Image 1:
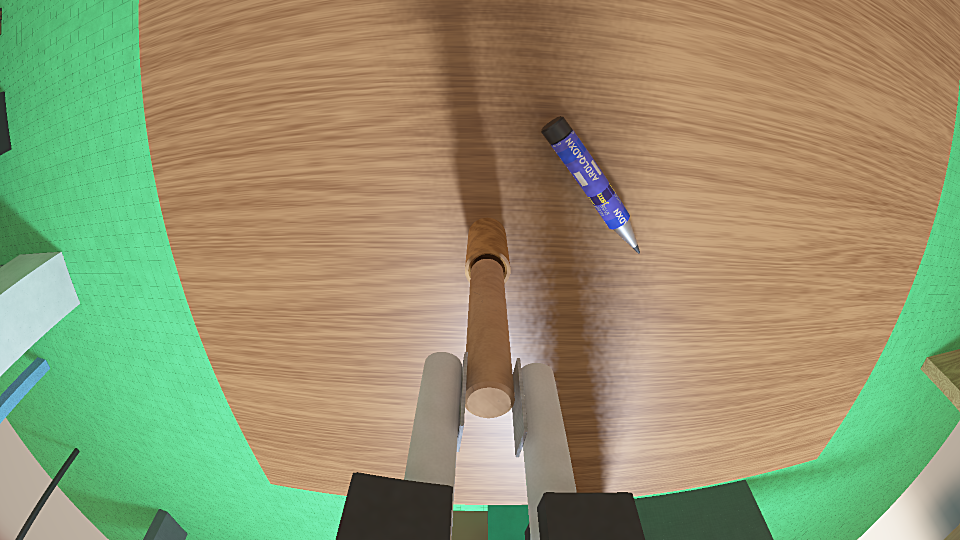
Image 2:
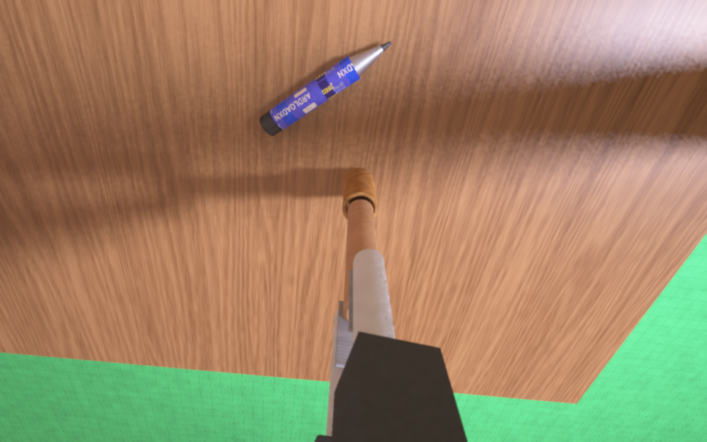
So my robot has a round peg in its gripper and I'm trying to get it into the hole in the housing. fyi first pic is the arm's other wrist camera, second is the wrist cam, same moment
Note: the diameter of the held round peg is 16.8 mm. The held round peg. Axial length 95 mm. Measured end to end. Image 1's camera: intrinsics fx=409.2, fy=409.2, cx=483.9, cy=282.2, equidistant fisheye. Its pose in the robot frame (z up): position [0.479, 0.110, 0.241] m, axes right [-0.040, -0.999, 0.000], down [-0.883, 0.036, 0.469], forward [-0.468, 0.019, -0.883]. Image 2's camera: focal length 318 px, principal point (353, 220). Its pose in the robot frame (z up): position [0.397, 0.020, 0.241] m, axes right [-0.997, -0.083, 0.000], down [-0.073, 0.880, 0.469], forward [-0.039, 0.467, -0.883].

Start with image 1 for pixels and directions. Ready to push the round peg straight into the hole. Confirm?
Yes. It's lined up and straight, so slide it straight in.
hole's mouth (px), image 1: (487, 270)
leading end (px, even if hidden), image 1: (486, 272)
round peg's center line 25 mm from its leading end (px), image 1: (487, 296)
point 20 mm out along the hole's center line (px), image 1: (488, 289)
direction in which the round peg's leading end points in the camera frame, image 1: [0.00, -0.46, 0.89]
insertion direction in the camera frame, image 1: [0.00, -0.47, 0.88]
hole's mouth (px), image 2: (360, 208)
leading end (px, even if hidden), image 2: (360, 210)
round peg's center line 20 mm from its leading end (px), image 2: (361, 224)
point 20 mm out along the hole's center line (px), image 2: (360, 223)
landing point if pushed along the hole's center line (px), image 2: (360, 209)
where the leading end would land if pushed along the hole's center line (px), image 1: (486, 271)
